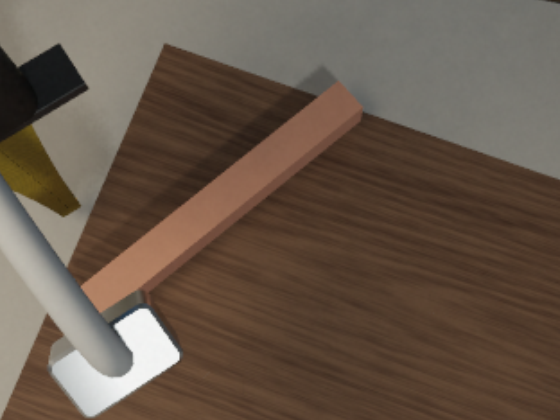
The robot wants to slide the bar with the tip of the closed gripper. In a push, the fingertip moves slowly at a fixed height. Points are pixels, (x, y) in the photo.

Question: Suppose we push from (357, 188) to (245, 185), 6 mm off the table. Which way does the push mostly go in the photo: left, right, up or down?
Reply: left

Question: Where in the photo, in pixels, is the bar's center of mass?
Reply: (225, 201)

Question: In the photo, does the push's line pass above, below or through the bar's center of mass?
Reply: Above it

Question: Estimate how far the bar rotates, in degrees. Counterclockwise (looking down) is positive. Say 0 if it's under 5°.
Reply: 8
